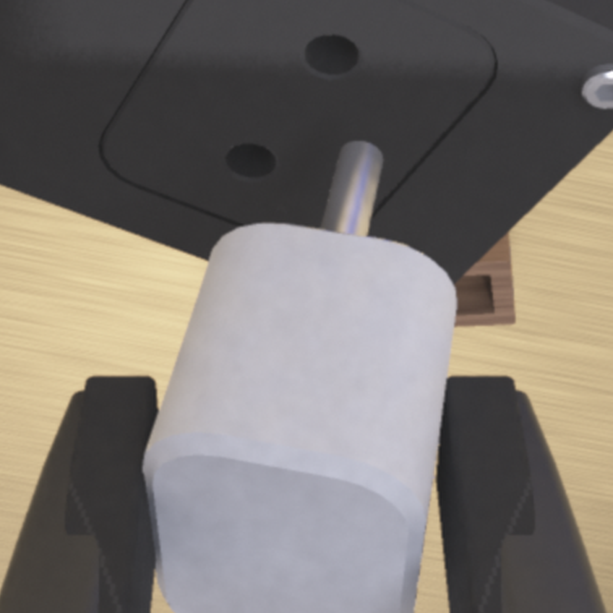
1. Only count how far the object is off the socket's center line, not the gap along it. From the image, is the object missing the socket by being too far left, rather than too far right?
No

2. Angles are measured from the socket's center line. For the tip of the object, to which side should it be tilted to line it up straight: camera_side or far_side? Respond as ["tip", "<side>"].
["tip", "camera_side"]

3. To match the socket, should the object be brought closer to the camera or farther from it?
Closer

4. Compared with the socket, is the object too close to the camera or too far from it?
Too far

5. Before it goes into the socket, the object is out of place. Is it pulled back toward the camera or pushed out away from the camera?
Pushed out

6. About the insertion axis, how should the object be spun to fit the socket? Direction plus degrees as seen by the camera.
CW 27°

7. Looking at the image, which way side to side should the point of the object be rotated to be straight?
Left
